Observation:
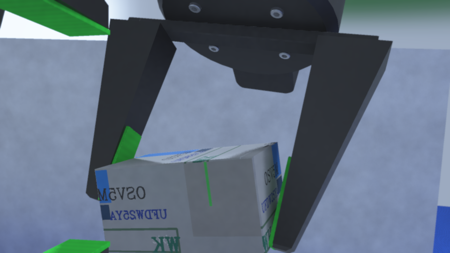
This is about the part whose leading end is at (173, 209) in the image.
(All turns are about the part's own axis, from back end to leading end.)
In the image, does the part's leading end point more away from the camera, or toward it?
toward

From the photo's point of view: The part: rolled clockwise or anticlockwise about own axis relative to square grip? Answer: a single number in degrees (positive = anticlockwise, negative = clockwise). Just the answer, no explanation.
15.3
